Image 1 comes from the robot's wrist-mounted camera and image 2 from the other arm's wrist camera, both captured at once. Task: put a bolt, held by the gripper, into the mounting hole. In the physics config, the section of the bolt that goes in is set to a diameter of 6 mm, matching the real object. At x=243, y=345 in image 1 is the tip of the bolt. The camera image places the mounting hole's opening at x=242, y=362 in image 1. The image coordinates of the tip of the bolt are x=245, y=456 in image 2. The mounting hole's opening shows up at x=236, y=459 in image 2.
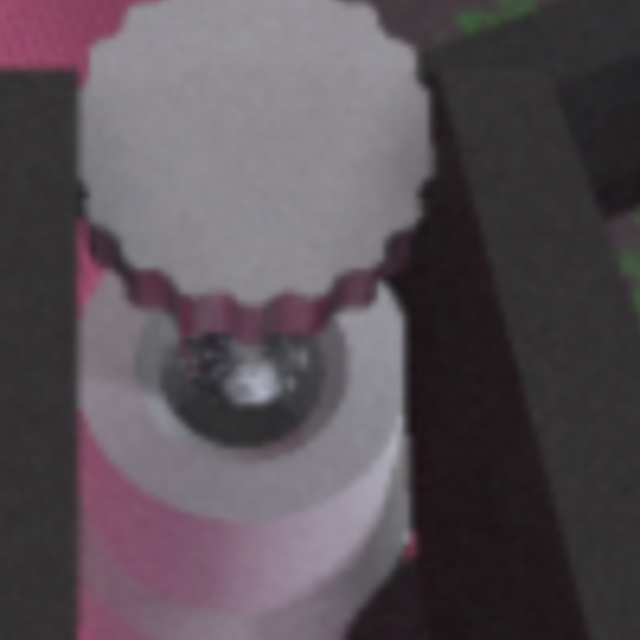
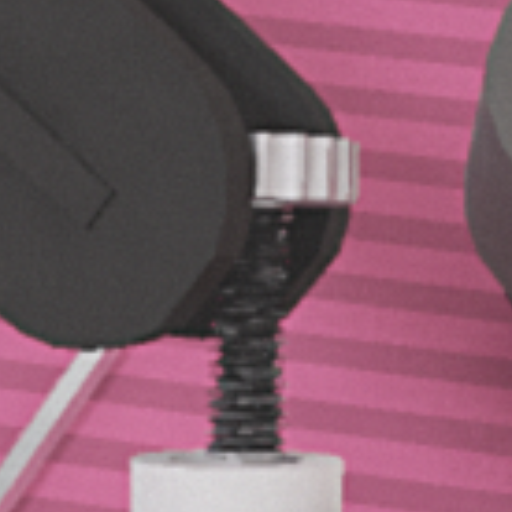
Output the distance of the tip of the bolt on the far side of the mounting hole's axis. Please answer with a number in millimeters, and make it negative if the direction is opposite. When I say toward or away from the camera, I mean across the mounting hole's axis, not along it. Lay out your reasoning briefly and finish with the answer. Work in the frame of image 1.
Image 1: tip at x=243, y=345, mounting hole at x=242, y=362
Image 2: tip at x=245, y=456, mounting hole at x=236, y=459
Let g be the gap along the axis, d the offset away from image 1's camera, and s the offset to the right in image 1
s ≈ 0.0 mm
In image 1 it looks 0.7 mm out along the axis: 0.37 g + 0.93 d = 0.7
In image 2 it looks 0.2 mm out along the axis: 1.0 g - 0.05 d - 0.08 s = 0.2
Solving: g = 0.2 mm, d = 0.7 mm
So: +0.7

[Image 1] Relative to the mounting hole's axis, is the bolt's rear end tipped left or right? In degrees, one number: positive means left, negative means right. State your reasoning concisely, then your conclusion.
Tip at x=243, y=345
20 mm back along its center line: x=251, y=149
If it were straight, that would be at x=260, y=151
The difference has a component of 8.7 px left
At about 25.75 px/mm, that's 8.7 / 25.75 = 0.3 mm
Its rear end leans asin(0.3 / 20) = 1° that way, so its tip points right
So: +1

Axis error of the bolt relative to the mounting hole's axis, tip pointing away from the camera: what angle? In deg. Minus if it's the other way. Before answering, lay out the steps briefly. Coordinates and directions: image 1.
Tip at x=243, y=345
20 mm back along its center line: x=251, y=149
If it were straight, that would be at x=260, y=151
The difference has a component of 1.3 px away from the camera
At about 23.2 px/mm, that's 1.3 / 23.2 = 0.1 mm
Its rear end leans asin(0.1 / 20) = 0° that way
So: 0

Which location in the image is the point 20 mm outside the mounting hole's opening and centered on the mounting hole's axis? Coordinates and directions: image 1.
x=259, y=169

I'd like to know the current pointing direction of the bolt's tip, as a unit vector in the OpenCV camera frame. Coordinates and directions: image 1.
[0.01, 0.42, 0.91]

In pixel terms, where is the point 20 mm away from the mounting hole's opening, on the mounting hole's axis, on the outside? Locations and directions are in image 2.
x=240, y=167

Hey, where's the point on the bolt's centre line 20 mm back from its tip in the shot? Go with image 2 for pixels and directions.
x=252, y=164

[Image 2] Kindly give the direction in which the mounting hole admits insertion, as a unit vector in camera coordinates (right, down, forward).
[0.00, 0.98, 0.19]

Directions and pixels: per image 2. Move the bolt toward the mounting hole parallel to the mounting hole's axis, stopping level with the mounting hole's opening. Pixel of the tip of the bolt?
x=245, y=459

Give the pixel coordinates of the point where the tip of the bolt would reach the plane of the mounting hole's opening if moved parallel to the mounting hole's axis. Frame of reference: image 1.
x=243, y=347

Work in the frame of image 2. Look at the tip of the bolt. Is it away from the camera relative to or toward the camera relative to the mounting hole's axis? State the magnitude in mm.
Toward, 0.3 mm
